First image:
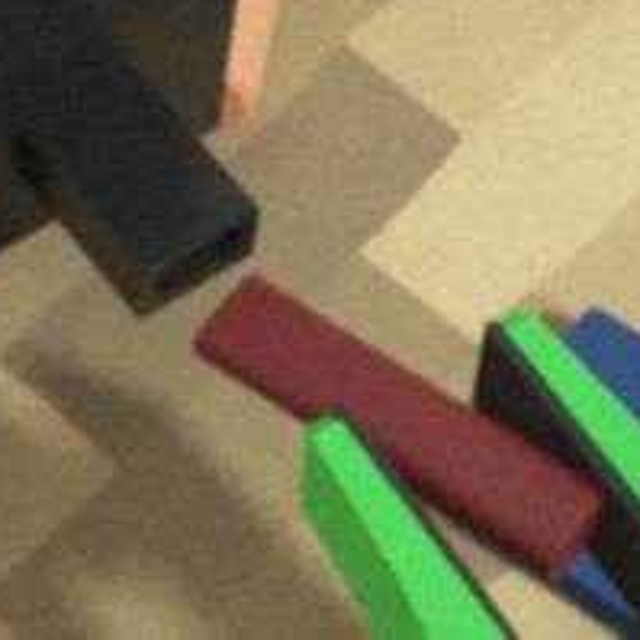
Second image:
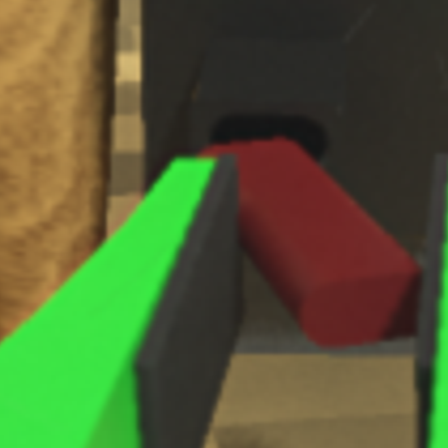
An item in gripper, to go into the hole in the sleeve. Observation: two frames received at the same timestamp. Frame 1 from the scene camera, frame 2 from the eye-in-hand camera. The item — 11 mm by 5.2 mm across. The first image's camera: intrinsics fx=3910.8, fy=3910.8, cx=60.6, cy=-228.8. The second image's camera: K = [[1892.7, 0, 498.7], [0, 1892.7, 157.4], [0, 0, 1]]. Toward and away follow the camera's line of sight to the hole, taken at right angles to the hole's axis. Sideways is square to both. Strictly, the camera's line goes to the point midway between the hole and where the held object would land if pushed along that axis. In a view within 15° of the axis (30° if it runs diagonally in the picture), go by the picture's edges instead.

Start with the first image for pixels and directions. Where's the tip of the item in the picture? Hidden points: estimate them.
(225, 313)

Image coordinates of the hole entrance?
(199, 263)

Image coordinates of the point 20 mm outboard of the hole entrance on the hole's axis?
(318, 403)

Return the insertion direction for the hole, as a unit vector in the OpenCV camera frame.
[-0.58, -0.64, 0.51]

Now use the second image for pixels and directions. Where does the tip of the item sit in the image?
(249, 168)

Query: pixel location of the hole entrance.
(267, 146)

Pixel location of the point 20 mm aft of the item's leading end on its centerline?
(298, 224)

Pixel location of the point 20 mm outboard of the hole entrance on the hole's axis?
(256, 220)

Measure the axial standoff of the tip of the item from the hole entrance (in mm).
6 mm

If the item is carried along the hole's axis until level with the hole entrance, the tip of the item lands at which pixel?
(252, 146)

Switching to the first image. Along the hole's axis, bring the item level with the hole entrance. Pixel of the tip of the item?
(188, 270)

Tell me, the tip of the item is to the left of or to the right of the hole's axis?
left

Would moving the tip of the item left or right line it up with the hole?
right

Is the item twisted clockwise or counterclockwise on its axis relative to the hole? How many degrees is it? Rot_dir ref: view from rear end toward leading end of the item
counterclockwise, 3 degrees

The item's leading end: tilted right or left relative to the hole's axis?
left

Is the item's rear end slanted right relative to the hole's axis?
yes

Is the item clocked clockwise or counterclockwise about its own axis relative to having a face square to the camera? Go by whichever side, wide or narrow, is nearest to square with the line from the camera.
clockwise

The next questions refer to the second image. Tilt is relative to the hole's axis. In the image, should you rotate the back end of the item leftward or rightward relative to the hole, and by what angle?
Leftward, 14°

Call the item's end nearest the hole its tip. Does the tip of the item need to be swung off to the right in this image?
Yes.
